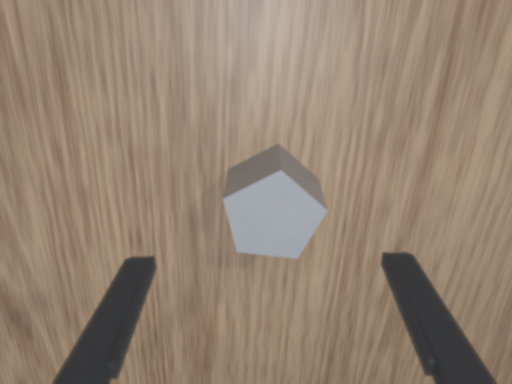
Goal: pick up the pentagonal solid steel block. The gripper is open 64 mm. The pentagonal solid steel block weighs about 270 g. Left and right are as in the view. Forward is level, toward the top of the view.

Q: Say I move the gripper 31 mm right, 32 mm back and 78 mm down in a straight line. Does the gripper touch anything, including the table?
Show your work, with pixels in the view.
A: Path of the gripper's tip: (267, 259) to (330, 217)
Height above the table: 81 mm to 3 mm
After 61 mm, a finger hits the pentagonal solid steel block at (239, 232).
Answer: Yes.
